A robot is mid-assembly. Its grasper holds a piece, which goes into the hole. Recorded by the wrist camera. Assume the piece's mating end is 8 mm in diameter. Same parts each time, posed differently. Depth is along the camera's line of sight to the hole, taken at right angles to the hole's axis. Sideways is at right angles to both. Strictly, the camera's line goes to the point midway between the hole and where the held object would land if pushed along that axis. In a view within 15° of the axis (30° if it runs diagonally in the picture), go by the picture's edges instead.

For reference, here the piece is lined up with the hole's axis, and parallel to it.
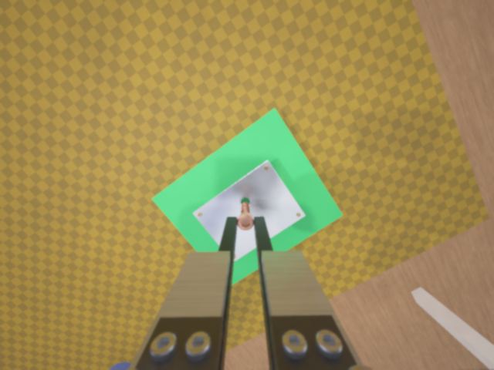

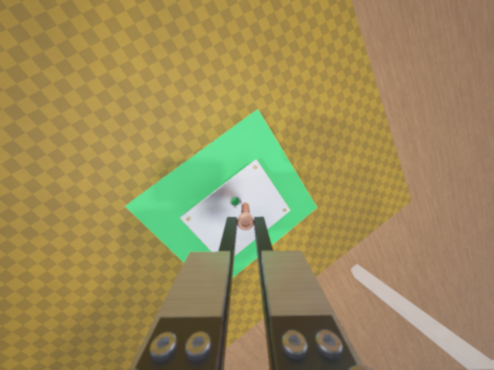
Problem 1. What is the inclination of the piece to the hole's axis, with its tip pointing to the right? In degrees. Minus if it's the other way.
15

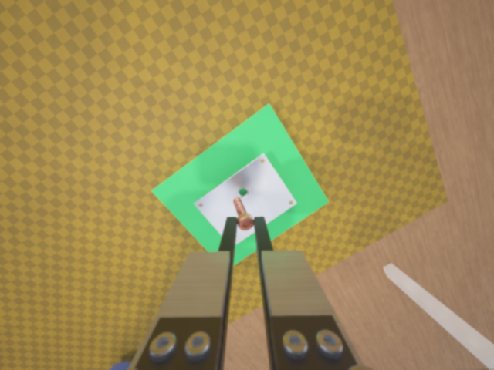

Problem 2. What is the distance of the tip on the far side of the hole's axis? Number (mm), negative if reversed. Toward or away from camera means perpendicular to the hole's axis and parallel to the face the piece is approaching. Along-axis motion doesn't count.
-3.2

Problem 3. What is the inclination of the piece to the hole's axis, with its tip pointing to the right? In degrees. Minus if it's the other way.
-7

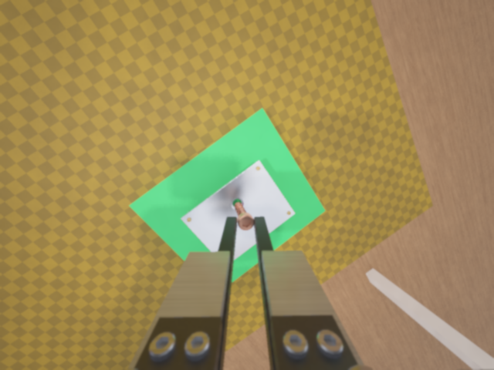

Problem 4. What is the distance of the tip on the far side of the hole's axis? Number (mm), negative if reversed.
-0.2

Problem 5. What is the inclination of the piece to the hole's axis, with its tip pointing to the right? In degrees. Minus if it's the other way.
0

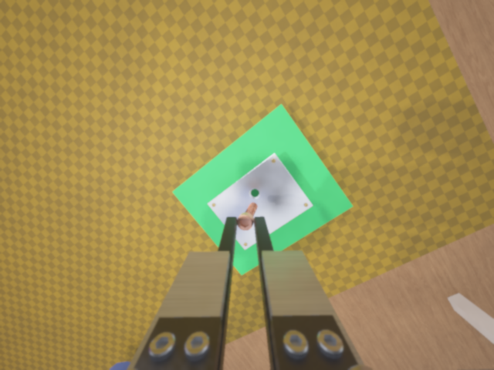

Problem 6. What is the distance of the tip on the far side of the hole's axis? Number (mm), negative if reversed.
5.0

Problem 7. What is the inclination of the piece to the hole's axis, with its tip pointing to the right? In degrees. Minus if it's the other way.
6

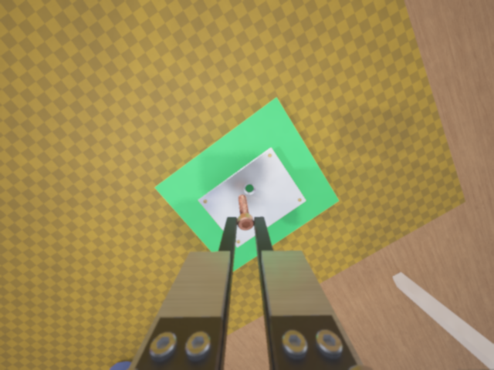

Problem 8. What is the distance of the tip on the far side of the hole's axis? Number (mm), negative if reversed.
0.6

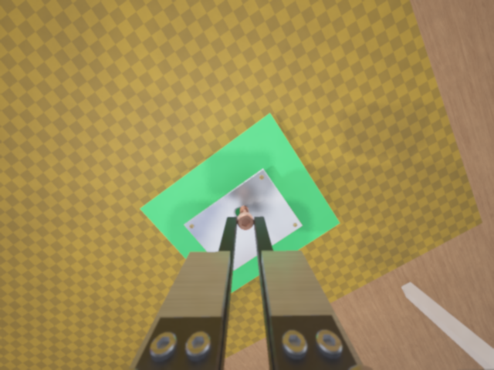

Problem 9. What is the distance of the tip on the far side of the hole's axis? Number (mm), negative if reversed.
-3.7

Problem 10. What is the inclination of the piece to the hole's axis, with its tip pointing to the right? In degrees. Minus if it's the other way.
0

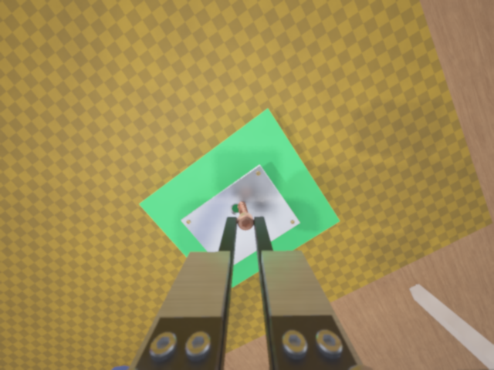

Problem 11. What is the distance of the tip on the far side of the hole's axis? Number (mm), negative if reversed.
-4.8

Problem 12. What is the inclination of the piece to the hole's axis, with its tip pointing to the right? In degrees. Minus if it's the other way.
-5
